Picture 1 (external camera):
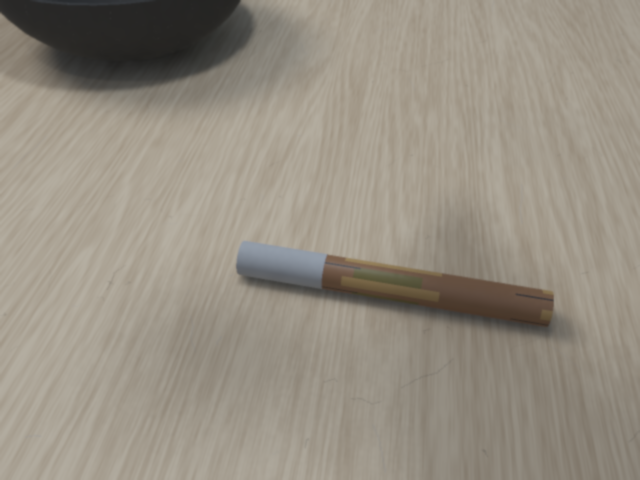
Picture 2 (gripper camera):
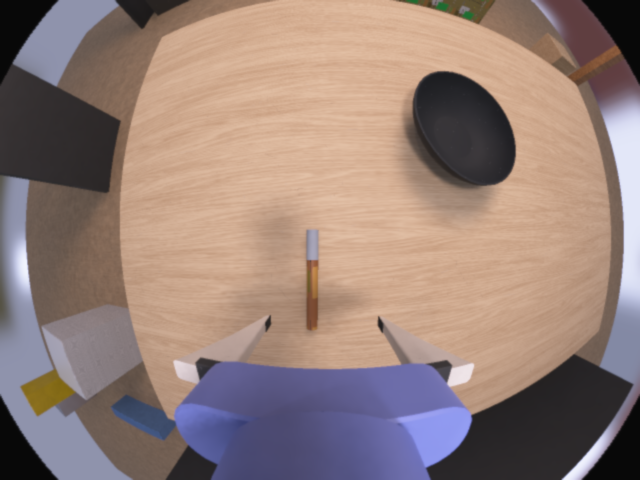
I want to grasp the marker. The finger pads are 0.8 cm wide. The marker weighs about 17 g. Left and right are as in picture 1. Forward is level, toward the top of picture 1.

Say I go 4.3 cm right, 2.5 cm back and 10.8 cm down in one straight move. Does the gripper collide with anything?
No
